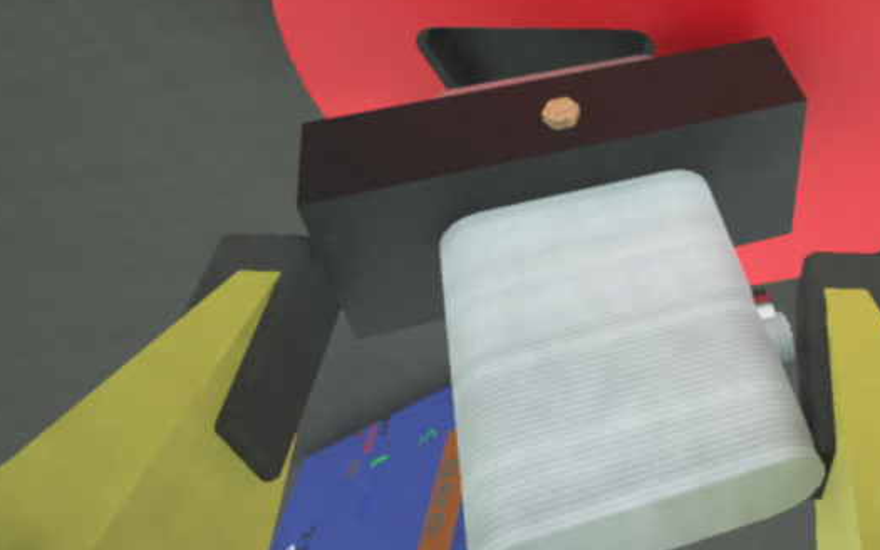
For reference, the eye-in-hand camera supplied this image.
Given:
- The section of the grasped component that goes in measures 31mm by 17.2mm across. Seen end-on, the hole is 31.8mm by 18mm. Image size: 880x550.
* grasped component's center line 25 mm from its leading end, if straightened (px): (518, 266)
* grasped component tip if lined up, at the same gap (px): (532, 116)
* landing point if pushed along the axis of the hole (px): (561, 81)
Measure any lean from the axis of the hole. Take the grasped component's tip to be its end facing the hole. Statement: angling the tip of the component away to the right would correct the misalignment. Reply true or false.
true
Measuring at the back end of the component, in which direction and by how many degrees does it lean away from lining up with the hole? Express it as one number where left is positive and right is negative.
-17.8°
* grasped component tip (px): (553, 116)
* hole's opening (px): (541, 81)
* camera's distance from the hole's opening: 12.8 cm
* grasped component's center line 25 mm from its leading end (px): (588, 256)
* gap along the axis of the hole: 7.2 mm
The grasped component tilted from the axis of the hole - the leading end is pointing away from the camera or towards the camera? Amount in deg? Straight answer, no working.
6.6 degrees away
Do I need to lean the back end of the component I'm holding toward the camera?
No.
